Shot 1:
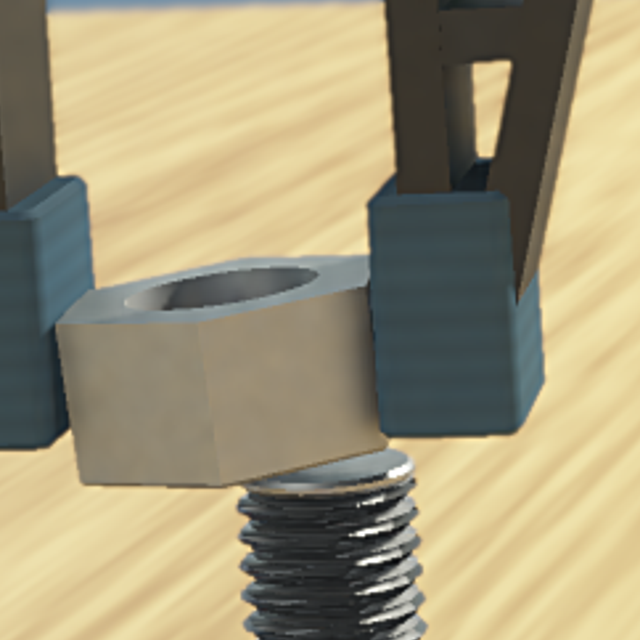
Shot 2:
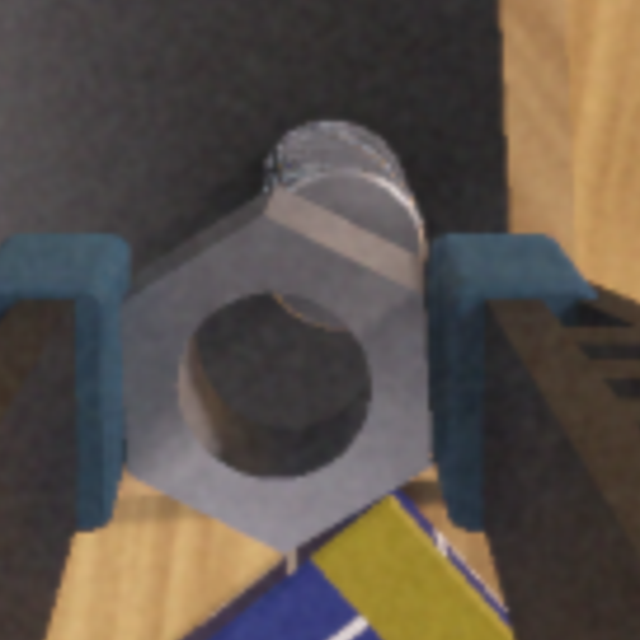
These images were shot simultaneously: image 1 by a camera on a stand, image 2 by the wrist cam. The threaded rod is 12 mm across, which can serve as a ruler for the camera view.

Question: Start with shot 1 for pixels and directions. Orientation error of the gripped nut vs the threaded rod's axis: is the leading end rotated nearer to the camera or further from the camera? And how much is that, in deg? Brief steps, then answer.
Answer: If it were straight, the gripped nut would be seen about 78° from end-on
It's seen about 78° from end-on
Its rear end leans 78 - 78 = 0°
Answer: 0 degrees

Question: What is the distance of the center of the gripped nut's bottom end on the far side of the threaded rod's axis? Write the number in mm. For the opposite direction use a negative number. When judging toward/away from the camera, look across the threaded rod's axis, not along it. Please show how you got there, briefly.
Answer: Shot 1: leading end at [245, 448], threaded rod at [324, 463]
Shot 2: leading end at [286, 342], threaded rod at [342, 251]
Let g be the gap along the axis, d the offset away from shot 1's camera, and s the offset to the right in shot 1
s ≈ -4.9 mm
In shot 1 it looks 1.2 mm out along the axis: 0.98 g + 0.22 d = 1.2
In shot 2 it looks 5.6 mm out along the axis: 0.22 g - 0.98 d - 0.02 s = 5.6
Solving: g = 2.4 mm, d = -5.1 mm
Answer: -5.1

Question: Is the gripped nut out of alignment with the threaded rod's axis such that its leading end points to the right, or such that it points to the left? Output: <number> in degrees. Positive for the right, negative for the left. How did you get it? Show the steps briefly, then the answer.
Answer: Leading end at [245, 448]
10 mm back along its center line: [221, 291]
If it were straight, that would be at [234, 290]
The difference has a component of 12.5 px to the left
At about 16.1 px/mm, that's 12.5 / 16.1 = 0.8 mm
Its rear end leans asin(0.8 / 10) = 5° that way, so its leading end points to the right
Answer: 5
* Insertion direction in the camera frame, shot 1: [0.07, 0.99, 0.12]
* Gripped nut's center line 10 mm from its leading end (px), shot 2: [274, 385]
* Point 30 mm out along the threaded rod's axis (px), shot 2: [363, 374]
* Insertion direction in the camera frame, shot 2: [0.00, -0.14, 0.99]
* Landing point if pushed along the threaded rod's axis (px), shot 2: [286, 333]
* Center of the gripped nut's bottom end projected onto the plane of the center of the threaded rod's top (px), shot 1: [247, 486]
